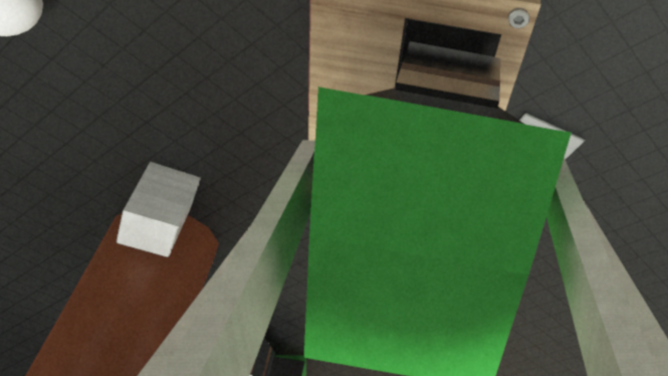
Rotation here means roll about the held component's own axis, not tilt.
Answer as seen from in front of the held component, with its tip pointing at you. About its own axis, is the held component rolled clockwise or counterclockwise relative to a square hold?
counterclockwise

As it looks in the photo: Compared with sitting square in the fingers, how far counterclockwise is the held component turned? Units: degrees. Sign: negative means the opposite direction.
-9

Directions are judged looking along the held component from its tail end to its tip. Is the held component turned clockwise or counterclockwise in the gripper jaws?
clockwise
